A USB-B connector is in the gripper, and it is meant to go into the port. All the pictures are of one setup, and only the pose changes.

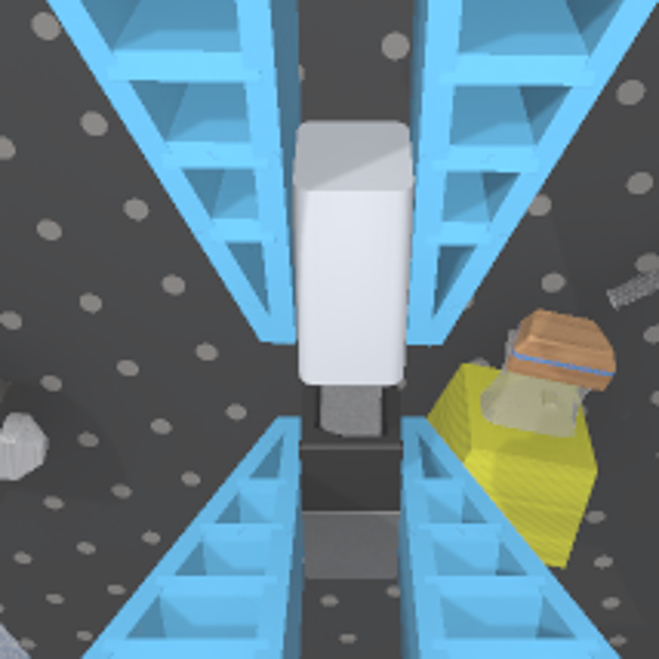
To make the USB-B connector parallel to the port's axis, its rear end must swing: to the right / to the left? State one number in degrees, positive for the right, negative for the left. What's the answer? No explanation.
0

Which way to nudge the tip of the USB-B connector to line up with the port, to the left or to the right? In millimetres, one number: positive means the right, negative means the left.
0

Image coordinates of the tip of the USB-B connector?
(351, 414)

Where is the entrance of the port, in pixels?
(351, 407)

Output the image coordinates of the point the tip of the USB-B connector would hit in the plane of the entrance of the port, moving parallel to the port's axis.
(351, 415)

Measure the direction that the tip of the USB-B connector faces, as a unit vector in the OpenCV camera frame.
[-0.01, 0.77, 0.64]

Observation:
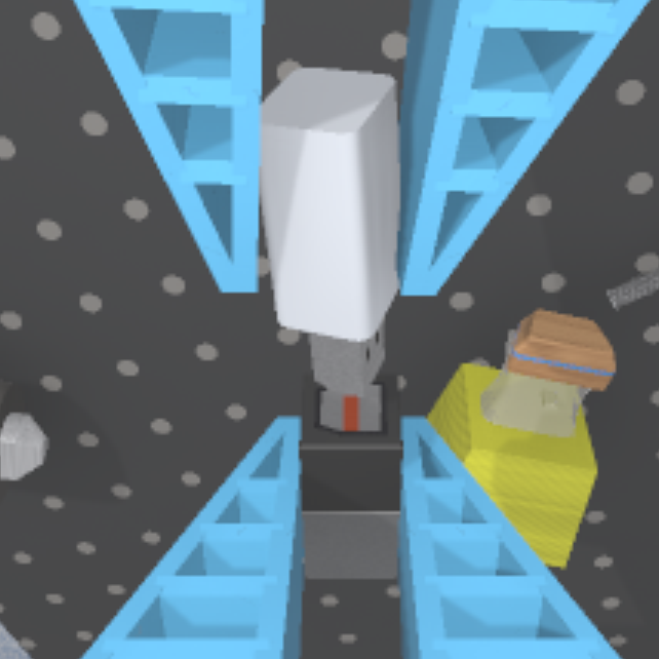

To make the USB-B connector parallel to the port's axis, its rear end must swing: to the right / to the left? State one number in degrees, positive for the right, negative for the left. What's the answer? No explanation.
4

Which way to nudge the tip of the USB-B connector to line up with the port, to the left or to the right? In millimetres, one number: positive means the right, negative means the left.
0

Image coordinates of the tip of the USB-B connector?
(348, 373)

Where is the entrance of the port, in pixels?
(351, 407)

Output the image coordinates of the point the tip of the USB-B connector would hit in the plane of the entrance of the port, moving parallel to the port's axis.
(348, 396)

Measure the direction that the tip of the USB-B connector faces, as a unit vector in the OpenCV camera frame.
[0.06, 0.79, 0.61]

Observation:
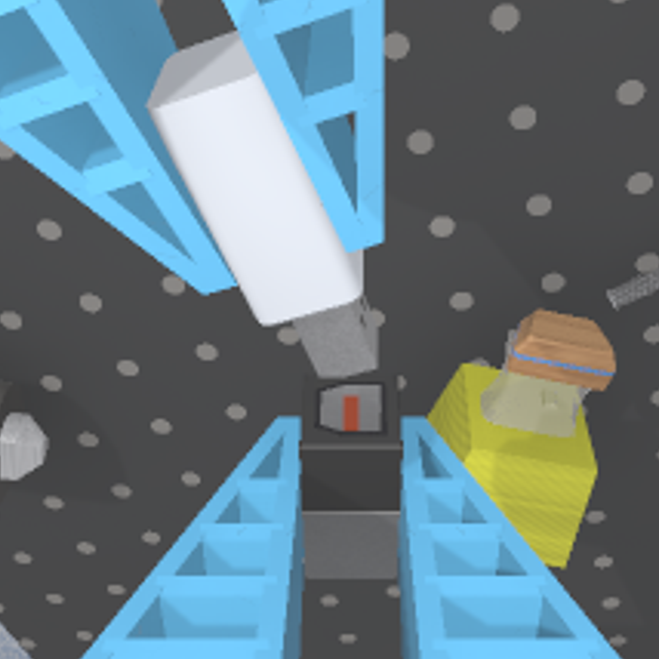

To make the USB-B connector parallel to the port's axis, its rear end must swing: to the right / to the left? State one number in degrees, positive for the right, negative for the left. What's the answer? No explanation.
20

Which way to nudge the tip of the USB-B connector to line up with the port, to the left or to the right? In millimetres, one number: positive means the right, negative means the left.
0

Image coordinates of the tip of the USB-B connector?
(349, 355)

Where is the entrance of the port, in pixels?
(351, 407)

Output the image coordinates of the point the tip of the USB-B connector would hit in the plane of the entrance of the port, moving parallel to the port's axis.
(349, 427)

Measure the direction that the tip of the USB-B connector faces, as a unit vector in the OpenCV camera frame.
[0.34, 0.76, 0.56]

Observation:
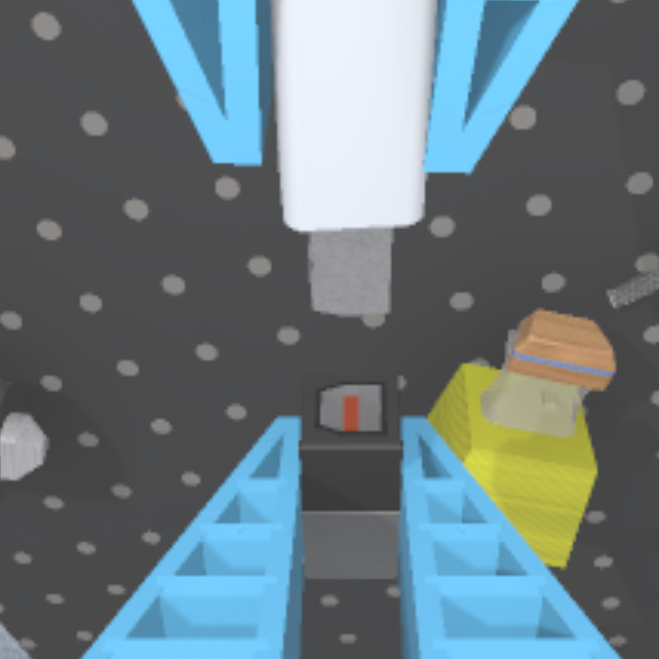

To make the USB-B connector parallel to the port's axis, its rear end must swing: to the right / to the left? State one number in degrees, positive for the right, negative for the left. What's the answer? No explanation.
0

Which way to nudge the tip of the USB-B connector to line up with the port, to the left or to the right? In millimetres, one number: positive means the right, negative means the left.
0

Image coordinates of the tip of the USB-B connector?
(347, 292)

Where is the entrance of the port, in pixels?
(351, 407)

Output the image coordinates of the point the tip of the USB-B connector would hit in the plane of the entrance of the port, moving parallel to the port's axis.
(348, 484)

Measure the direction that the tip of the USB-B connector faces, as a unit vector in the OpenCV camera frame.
[0.00, 0.78, 0.62]

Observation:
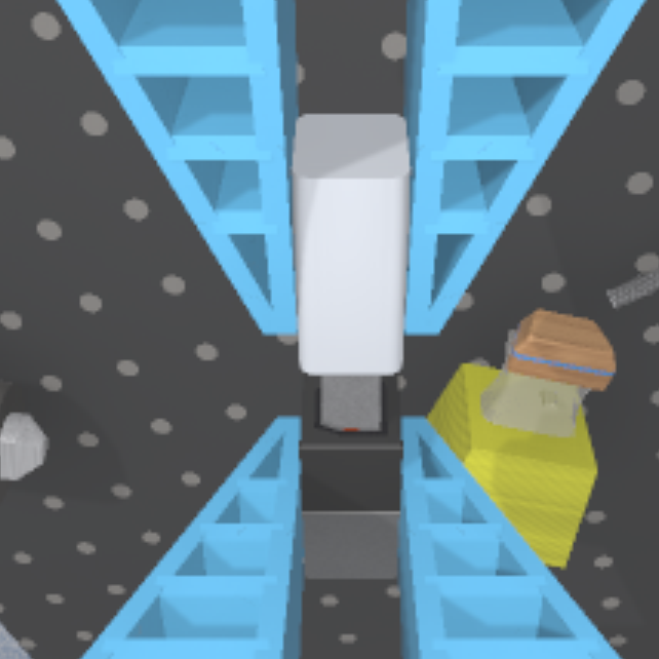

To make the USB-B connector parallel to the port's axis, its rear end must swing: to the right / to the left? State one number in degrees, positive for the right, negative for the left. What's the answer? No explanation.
0

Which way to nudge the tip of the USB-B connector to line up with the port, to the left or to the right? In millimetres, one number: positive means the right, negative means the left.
0

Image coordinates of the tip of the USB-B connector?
(351, 407)

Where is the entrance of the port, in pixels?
(351, 407)

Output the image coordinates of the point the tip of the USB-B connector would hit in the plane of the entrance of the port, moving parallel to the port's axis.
(351, 407)

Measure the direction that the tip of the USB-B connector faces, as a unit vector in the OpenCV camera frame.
[0.00, 0.78, 0.62]
